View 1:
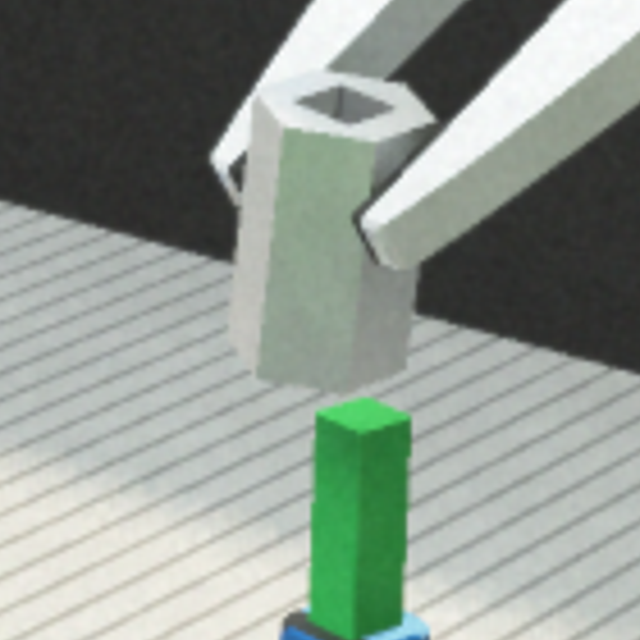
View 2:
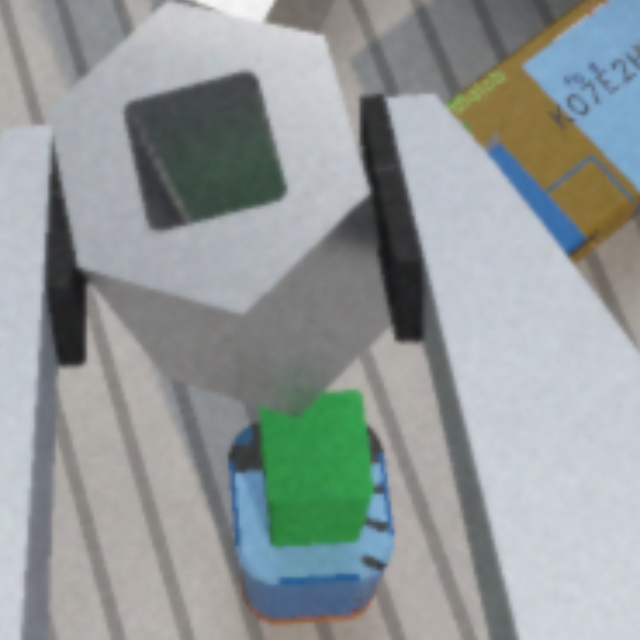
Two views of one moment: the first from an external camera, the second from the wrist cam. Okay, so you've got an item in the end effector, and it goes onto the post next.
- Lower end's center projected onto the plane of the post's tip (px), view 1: (313, 442)
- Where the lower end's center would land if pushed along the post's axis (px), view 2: (265, 318)
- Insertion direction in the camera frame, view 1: [-0.04, 0.96, 0.27]
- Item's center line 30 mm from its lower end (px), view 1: (340, 142)
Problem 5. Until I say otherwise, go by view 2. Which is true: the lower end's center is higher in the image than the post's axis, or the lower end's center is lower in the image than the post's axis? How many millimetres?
Higher, 11.7 mm
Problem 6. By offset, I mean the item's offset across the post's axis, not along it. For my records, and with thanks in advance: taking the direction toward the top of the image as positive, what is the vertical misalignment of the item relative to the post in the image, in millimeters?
+11.7 mm
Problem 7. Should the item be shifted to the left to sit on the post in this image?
No
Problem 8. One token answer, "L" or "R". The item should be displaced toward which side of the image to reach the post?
R
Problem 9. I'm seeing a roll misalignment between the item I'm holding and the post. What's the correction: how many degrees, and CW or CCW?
8° CW
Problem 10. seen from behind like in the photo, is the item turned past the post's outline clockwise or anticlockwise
anticlockwise
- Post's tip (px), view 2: (315, 446)
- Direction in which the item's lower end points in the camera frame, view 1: [-0.12, 0.93, 0.35]
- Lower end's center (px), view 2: (264, 284)
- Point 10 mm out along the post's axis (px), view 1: (366, 343)
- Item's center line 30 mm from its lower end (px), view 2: (214, 174)
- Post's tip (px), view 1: (363, 414)
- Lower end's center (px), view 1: (316, 356)
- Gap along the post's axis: 11.9 mm
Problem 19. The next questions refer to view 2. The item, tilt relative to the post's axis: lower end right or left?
Right
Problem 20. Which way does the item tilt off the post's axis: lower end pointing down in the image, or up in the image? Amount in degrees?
0°
